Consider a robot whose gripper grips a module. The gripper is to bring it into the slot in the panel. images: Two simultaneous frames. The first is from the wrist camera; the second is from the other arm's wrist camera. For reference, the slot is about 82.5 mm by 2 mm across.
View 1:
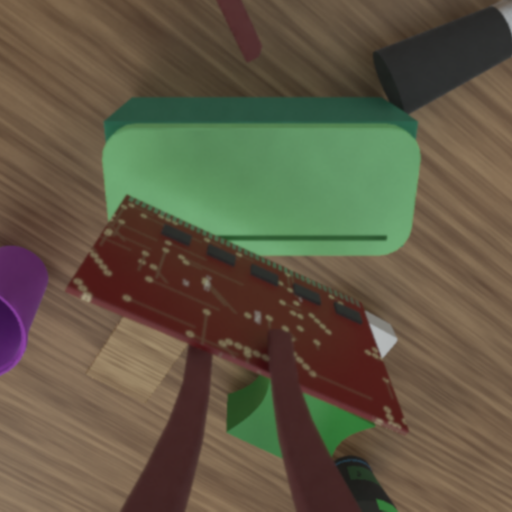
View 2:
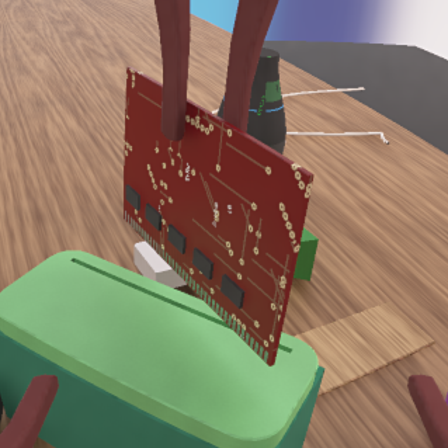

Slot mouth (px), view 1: (262, 237)
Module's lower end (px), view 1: (247, 252)
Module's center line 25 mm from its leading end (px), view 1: (246, 293)
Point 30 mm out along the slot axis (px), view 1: (266, 283)
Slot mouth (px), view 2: (171, 302)
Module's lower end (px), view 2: (186, 281)
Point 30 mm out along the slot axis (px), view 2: (174, 219)
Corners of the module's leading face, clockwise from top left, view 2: (125, 221), (129, 220), (269, 360), (265, 363)
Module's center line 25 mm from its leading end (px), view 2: (192, 209)
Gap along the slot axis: 10.2 mm
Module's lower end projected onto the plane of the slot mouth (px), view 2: (185, 307)
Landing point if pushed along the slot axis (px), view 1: (246, 238)
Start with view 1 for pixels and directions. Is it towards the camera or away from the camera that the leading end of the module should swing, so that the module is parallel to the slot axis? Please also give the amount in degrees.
0°
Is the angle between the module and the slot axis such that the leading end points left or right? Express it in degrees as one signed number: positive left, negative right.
-1
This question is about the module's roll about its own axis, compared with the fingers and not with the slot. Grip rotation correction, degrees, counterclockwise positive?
+27°
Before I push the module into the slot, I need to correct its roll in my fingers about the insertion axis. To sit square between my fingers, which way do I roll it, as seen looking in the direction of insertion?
Counterclockwise
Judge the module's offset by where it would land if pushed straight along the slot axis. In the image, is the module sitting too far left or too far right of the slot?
Left
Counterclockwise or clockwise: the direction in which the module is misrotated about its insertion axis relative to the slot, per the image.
clockwise
